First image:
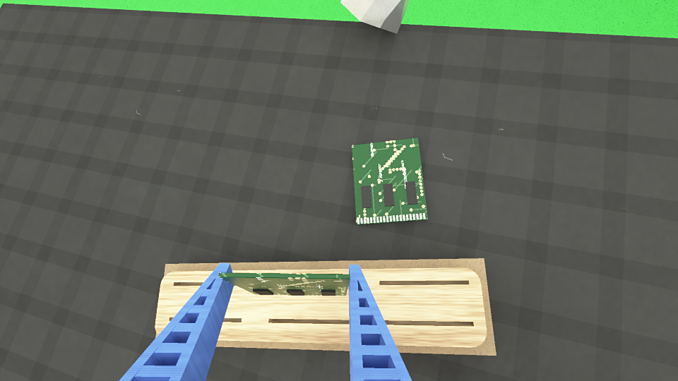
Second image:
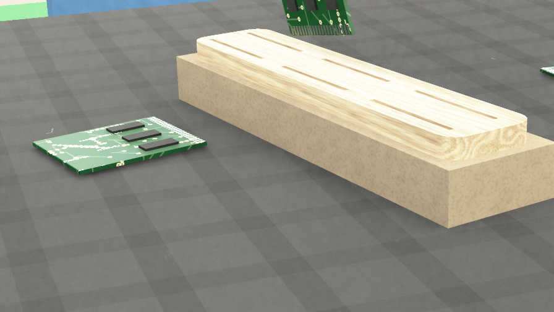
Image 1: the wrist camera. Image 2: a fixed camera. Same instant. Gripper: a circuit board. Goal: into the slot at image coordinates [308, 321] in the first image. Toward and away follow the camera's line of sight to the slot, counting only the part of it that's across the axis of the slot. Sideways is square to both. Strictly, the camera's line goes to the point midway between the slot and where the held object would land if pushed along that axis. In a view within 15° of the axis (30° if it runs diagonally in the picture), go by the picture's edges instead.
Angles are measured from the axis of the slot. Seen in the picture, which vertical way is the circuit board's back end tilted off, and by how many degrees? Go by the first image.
Up, 5°

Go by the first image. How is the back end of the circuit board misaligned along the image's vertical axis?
Tilted up

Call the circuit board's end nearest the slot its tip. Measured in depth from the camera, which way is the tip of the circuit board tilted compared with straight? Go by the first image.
Away from the camera

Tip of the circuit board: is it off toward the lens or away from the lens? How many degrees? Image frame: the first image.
Away from the lens, 13°

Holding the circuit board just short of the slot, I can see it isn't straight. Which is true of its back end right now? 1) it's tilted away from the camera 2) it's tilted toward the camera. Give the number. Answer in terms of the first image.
2

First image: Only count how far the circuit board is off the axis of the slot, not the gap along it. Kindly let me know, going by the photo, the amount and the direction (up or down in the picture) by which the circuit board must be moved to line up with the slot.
Down, 14 mm
